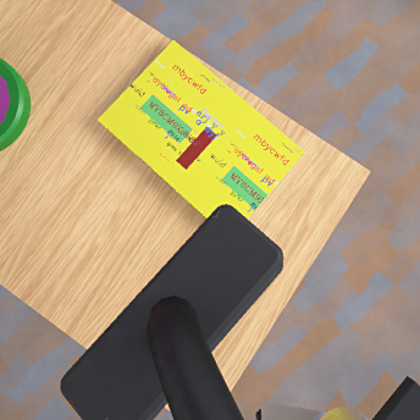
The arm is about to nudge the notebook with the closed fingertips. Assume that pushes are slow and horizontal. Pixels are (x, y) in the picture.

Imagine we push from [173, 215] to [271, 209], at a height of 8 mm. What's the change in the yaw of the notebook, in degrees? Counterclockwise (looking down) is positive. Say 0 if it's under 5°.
24

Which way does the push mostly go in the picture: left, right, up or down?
right
